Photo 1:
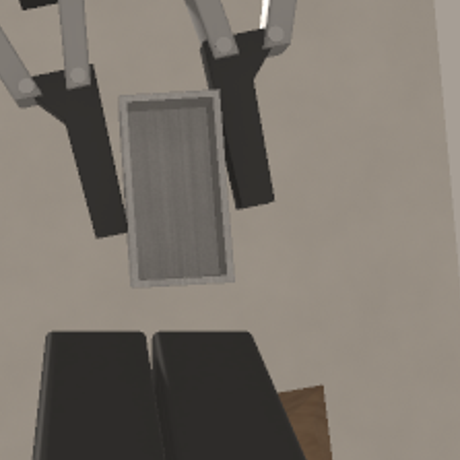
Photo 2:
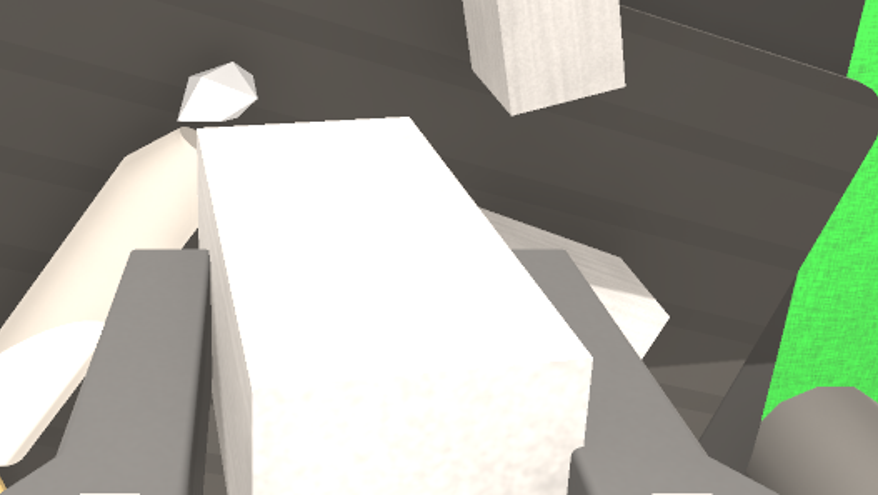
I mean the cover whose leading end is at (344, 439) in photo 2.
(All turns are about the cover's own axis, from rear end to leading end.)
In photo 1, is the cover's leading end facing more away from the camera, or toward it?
toward
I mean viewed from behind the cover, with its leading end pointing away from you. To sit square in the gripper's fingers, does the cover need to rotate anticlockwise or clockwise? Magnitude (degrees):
clockwise, 8 degrees
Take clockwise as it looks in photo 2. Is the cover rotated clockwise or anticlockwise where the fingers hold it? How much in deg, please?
anticlockwise, 8 degrees
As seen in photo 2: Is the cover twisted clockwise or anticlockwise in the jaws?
anticlockwise
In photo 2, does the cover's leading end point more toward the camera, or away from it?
away
